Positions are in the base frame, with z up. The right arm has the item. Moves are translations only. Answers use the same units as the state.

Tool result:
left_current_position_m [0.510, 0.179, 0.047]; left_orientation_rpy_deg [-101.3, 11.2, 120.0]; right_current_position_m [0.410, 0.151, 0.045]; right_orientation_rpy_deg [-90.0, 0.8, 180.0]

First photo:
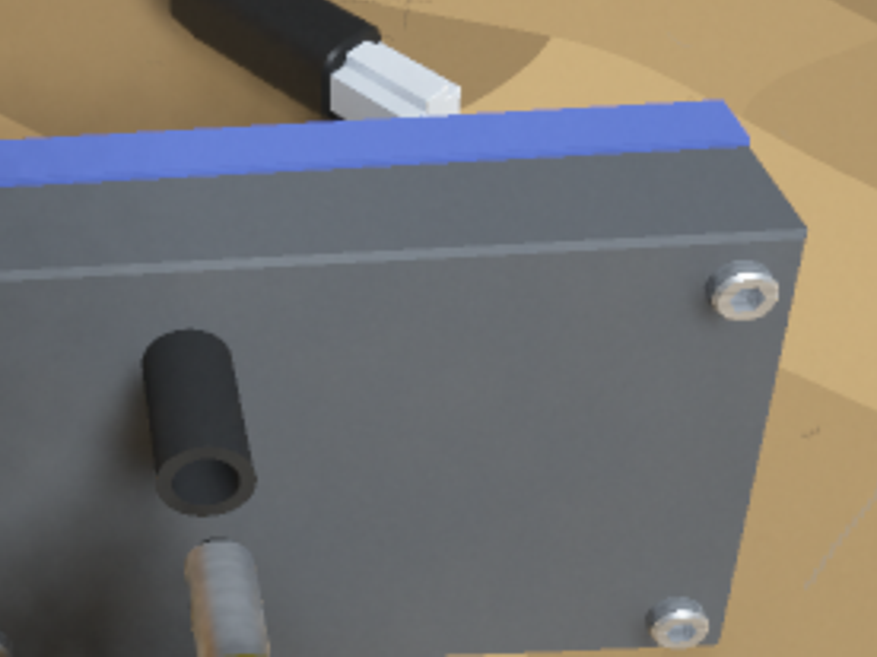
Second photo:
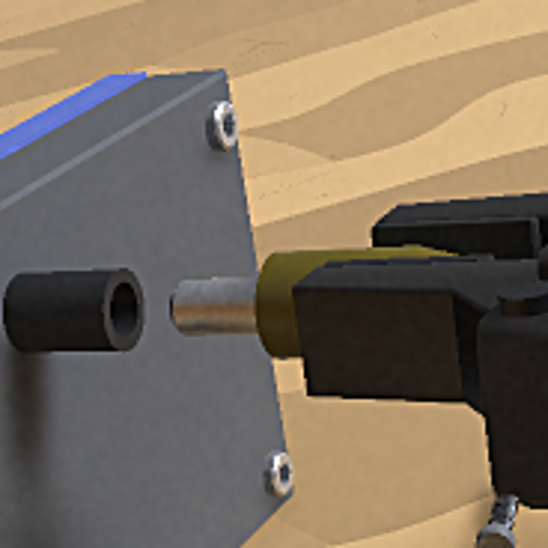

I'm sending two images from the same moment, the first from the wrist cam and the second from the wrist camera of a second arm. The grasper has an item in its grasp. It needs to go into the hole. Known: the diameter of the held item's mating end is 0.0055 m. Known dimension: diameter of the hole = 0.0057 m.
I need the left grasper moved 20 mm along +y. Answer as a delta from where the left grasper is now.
[0.000, 0.020, 0.000]
